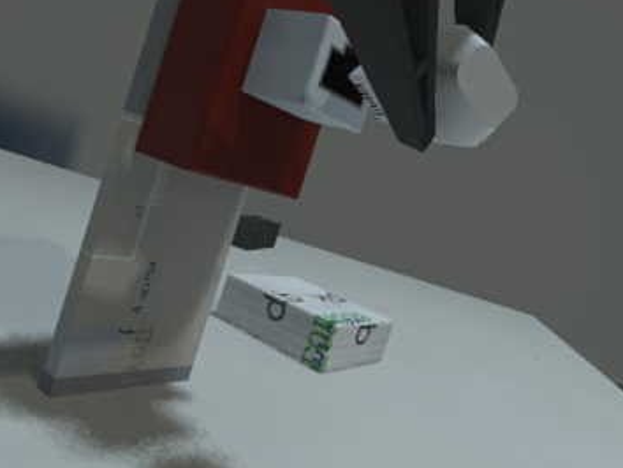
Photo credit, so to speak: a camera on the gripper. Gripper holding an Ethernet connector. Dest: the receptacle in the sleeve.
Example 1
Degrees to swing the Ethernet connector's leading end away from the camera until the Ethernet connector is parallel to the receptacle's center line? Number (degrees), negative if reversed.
-25
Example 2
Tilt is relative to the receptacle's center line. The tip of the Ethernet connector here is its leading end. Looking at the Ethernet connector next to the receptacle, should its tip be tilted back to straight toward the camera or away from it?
Its tip should be tilted back toward the camera.
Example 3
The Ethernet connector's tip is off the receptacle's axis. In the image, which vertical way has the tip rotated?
Down
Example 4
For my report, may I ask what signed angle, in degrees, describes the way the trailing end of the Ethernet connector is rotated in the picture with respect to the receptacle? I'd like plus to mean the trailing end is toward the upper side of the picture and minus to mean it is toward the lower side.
+5°
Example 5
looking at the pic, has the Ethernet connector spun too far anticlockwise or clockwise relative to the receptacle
clockwise
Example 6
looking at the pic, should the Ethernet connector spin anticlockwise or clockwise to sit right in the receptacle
anticlockwise
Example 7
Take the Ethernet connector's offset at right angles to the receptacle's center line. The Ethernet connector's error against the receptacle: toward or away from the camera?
Away
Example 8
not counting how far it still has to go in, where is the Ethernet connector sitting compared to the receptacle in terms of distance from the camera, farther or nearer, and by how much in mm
farther, 3 mm
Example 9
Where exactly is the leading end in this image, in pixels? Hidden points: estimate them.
(376, 89)
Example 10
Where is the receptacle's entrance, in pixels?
(347, 78)
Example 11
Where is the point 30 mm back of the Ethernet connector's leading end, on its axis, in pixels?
(458, 88)
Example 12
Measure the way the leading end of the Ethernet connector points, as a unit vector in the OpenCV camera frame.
[-0.54, -0.22, 0.82]
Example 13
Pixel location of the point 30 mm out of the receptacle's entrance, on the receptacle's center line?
(471, 101)
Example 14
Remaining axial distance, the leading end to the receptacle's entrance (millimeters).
6 mm
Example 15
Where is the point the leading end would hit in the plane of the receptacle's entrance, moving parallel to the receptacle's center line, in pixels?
(356, 85)
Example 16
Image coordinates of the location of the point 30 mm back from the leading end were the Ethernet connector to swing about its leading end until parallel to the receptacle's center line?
(505, 113)
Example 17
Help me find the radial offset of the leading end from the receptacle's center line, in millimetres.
3 mm
